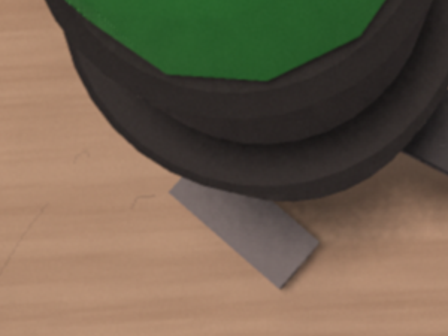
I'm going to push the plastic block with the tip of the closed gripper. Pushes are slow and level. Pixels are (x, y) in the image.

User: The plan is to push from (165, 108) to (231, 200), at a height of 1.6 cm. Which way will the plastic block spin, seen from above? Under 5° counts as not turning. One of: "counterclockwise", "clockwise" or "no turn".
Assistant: no turn
